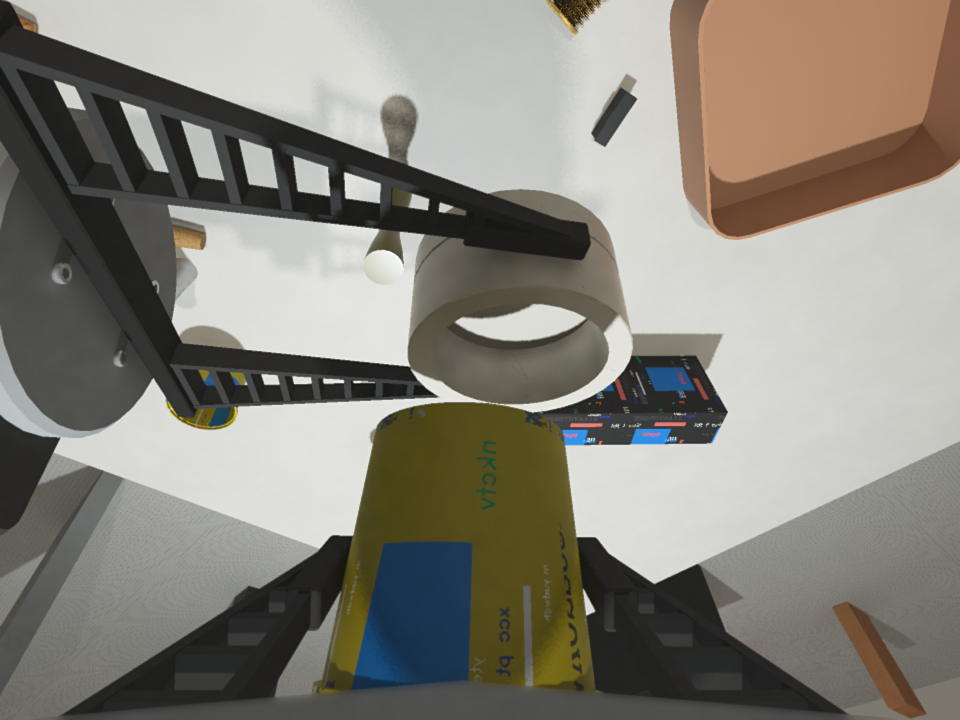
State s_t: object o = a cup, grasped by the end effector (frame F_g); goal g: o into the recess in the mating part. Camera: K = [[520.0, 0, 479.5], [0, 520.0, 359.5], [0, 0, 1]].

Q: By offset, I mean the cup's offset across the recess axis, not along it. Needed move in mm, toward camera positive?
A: -4 mm
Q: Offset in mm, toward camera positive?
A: 4 mm
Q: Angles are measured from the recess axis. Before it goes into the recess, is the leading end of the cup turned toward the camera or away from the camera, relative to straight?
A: toward
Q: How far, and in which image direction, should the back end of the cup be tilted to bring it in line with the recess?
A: 2.2° to the right
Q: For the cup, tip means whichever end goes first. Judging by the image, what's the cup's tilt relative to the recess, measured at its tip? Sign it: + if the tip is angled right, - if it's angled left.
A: 2.2°
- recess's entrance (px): [518, 361]
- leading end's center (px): [469, 439]
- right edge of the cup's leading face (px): [563, 441]
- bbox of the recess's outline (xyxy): [430, 303, 609, 404]
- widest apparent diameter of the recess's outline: 179 px
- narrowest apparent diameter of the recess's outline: 100 px
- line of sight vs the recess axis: 56.2 degrees
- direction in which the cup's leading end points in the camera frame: [0.03, -0.88, 0.47]
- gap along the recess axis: 26 mm
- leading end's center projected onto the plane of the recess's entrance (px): [470, 353]
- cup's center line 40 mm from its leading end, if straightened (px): [468, 618]
